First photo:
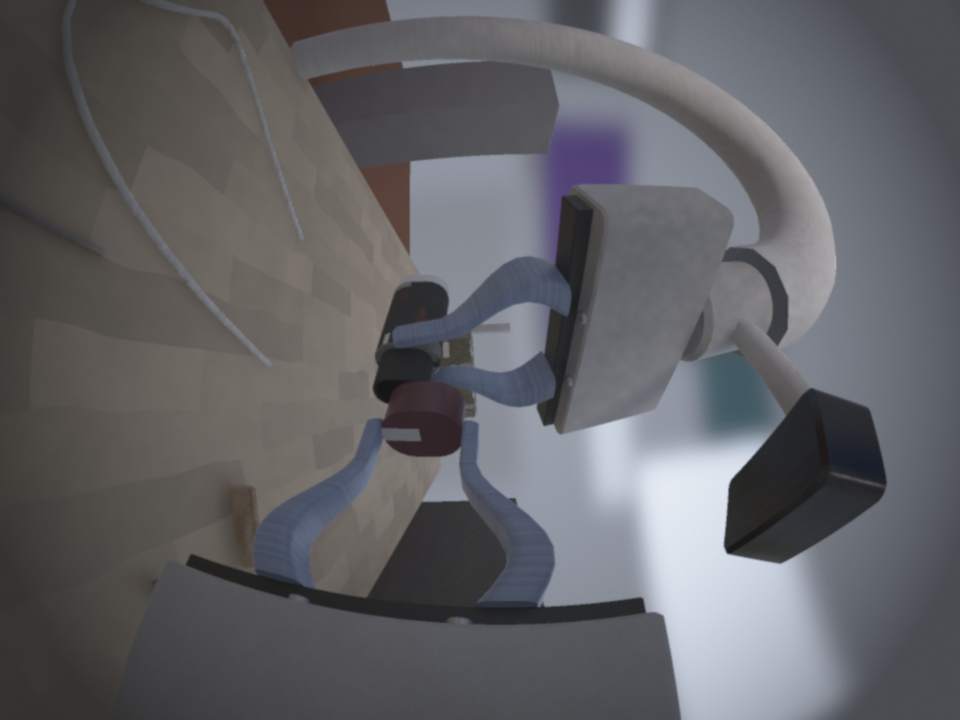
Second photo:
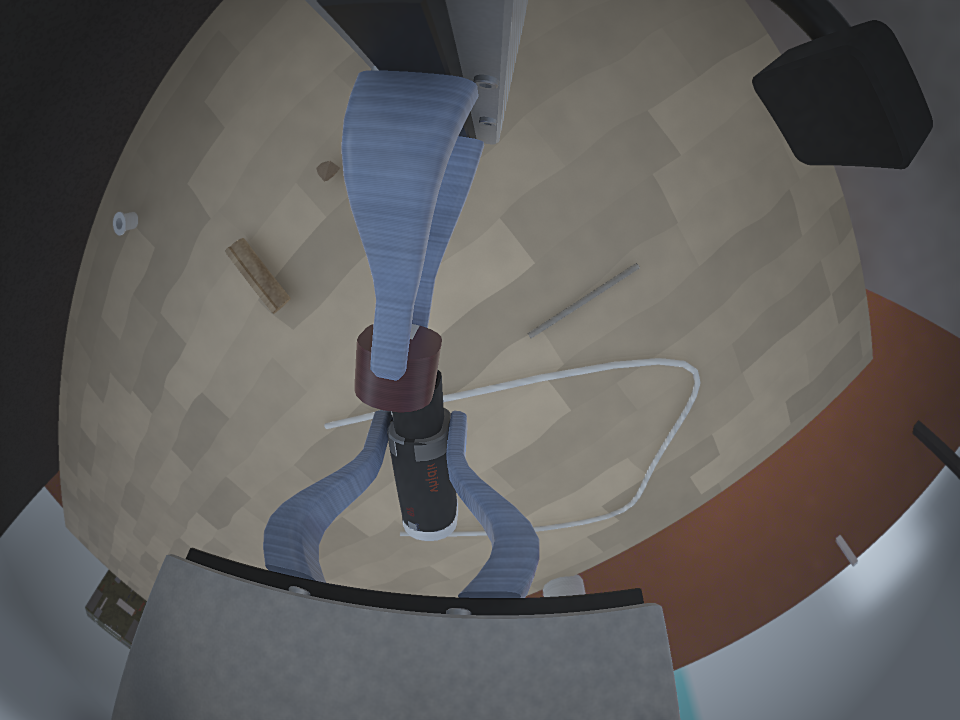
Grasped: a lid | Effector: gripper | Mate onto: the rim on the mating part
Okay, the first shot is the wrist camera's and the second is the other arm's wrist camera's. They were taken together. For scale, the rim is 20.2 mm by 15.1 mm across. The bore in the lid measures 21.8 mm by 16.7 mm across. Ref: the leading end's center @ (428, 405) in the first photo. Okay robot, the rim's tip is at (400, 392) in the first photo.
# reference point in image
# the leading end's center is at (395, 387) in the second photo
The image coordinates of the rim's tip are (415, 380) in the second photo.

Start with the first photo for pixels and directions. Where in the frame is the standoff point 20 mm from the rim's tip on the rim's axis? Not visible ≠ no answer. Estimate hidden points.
(390, 441)

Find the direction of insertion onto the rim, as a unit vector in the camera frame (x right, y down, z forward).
[0.03, -0.72, 0.69]

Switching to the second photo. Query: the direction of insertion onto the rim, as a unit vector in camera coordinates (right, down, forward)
[0.01, 0.93, 0.38]

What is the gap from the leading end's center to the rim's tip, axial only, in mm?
2

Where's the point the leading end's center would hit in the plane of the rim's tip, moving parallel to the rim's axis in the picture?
(396, 394)

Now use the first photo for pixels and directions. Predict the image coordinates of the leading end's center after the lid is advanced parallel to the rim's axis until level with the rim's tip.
(428, 400)

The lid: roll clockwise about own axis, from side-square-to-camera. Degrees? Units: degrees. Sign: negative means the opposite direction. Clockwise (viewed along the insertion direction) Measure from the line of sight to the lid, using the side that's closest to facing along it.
-16

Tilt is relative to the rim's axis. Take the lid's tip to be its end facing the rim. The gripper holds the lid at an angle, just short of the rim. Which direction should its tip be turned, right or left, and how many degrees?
Left, 3 degrees

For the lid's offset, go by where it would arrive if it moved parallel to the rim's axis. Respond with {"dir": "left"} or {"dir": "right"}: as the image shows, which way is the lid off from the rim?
{"dir": "right"}

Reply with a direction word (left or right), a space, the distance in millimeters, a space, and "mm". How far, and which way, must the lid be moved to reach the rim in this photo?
left 10 mm

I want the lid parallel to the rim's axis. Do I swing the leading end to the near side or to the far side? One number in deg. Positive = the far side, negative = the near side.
-11

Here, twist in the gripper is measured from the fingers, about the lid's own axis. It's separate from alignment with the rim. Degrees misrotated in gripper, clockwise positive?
-2°

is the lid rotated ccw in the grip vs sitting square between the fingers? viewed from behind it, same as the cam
yes

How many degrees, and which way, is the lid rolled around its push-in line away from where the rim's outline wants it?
2° counterclockwise.

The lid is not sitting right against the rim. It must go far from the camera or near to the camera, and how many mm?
Near to the camera, by 1 mm.

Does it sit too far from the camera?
Yes.

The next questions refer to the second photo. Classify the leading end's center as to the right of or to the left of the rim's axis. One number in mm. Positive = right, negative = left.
-6

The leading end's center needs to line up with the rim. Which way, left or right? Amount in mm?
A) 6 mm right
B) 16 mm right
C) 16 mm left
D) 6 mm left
A
